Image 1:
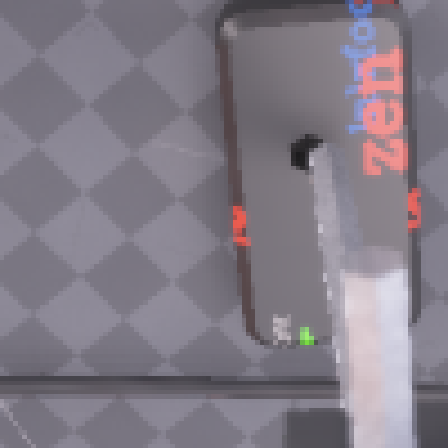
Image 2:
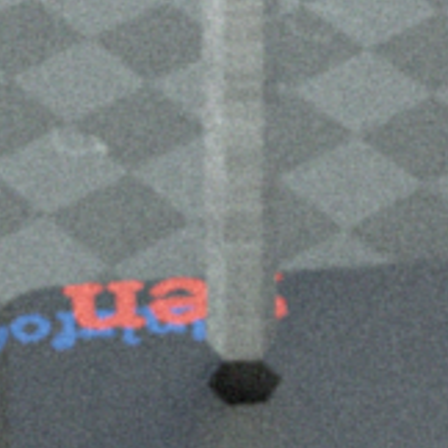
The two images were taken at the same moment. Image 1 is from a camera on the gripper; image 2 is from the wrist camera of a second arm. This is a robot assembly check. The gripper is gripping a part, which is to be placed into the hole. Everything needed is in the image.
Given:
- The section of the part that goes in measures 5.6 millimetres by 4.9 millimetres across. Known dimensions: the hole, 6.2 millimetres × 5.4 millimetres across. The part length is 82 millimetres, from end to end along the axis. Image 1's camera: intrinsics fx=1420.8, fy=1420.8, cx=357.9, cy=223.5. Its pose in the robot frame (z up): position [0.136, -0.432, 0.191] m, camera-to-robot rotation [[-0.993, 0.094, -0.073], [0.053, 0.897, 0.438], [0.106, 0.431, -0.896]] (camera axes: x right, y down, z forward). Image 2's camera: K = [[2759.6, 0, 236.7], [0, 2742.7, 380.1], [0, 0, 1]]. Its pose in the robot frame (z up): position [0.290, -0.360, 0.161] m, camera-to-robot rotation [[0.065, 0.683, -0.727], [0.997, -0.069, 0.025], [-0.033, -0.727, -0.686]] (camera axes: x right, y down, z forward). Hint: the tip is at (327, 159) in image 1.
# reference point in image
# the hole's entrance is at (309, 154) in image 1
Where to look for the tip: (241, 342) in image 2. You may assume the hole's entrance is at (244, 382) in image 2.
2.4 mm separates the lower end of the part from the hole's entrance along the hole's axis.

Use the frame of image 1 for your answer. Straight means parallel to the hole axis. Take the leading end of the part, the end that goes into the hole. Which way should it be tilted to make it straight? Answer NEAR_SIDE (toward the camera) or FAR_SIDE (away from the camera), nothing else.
FAR_SIDE

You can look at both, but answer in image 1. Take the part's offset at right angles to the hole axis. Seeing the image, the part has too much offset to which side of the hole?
The right

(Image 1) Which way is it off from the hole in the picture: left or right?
Right
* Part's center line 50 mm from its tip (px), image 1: (359, 354)
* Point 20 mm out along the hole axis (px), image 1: (321, 214)
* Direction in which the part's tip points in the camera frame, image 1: [-0.09, -0.46, 0.88]
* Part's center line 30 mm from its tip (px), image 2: (241, 48)
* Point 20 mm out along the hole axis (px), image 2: (236, 193)
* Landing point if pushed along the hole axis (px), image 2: (242, 363)
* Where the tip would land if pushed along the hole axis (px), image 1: (325, 152)

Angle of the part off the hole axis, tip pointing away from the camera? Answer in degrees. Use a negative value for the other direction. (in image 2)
1
